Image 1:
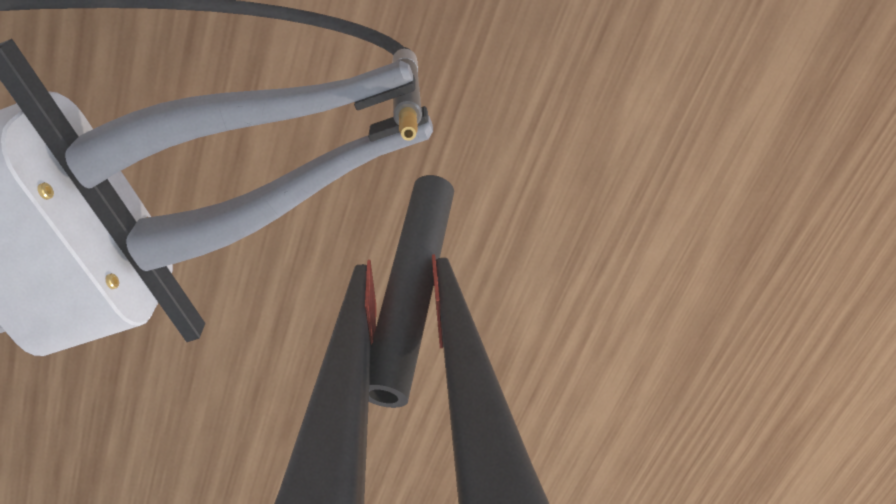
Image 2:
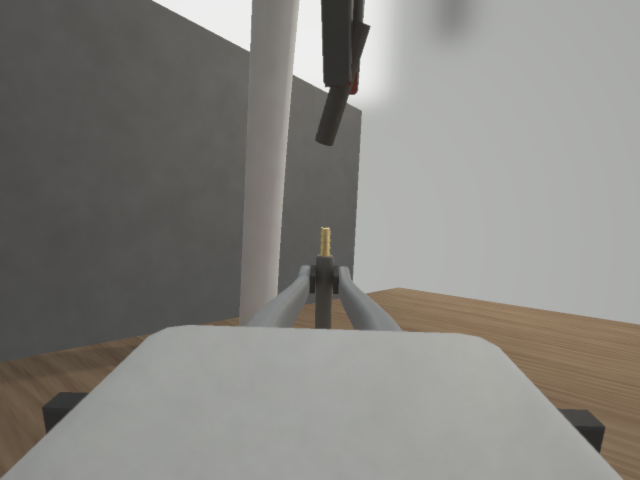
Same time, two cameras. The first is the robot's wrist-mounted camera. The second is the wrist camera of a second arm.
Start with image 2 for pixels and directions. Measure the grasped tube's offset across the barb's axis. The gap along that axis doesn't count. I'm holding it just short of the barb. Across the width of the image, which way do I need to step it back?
To the right.
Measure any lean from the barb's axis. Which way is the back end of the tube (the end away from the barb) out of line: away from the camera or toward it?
Toward it
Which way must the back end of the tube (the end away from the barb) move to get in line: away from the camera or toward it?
Away from the camera
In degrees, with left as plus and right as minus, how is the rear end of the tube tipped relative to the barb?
-16°
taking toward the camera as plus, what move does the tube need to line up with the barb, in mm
+6 mm
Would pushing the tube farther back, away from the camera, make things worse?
Yes
